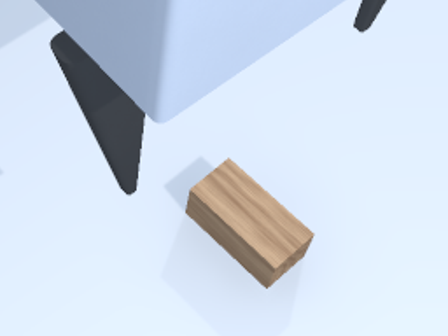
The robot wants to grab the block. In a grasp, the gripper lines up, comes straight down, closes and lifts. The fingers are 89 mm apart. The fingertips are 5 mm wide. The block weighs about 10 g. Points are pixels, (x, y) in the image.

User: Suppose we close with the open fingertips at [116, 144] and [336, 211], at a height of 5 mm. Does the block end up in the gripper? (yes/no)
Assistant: no
